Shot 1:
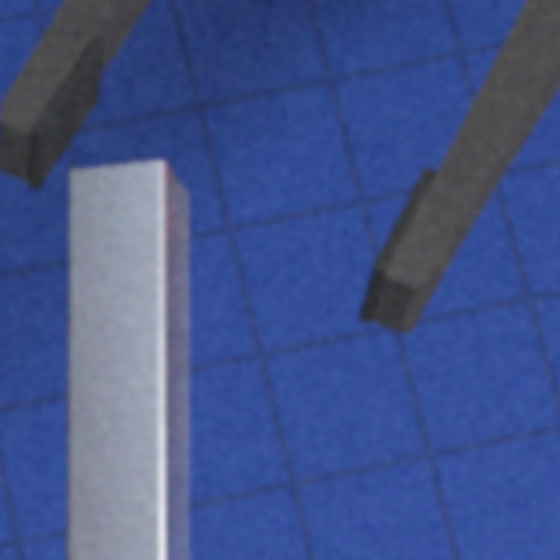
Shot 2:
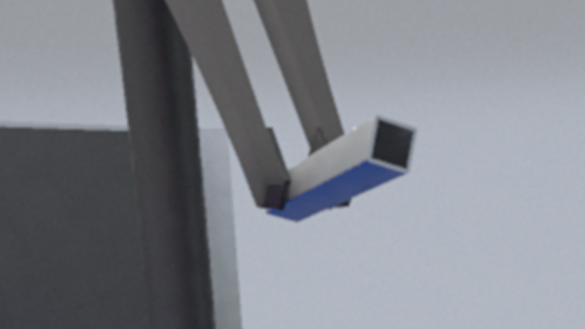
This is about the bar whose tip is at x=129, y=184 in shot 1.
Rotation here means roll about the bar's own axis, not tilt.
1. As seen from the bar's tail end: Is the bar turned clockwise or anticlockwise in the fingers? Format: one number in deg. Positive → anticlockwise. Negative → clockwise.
16
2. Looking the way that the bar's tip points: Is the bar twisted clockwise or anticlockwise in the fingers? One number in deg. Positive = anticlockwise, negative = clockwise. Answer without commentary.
16
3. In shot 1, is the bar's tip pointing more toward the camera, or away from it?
away
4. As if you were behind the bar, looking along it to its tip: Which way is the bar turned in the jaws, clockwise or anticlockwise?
anticlockwise
